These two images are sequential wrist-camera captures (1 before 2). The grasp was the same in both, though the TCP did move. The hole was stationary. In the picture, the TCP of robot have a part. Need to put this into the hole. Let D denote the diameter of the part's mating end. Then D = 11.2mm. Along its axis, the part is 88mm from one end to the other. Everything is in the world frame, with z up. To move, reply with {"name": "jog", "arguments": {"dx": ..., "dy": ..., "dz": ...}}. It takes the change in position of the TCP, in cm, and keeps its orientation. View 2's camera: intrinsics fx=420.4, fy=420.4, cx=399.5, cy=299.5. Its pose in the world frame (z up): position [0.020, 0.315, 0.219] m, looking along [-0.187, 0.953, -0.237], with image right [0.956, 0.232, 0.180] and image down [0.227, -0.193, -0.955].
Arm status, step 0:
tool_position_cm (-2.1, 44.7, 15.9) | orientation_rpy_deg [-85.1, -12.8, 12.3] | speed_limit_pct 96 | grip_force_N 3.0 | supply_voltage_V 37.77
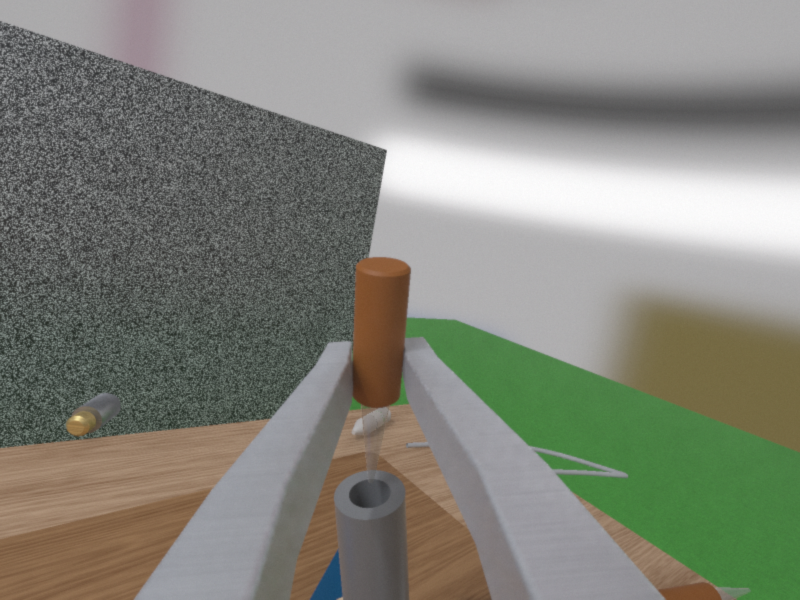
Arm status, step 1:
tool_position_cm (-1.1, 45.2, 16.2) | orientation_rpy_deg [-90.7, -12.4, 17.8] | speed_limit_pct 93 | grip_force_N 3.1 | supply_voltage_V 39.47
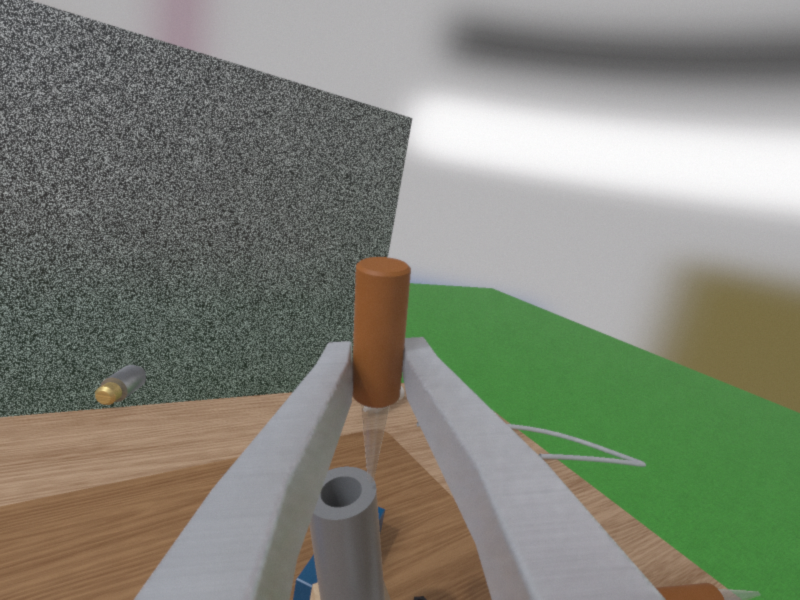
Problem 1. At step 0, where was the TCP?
(-2.1, 44.7, 15.9)
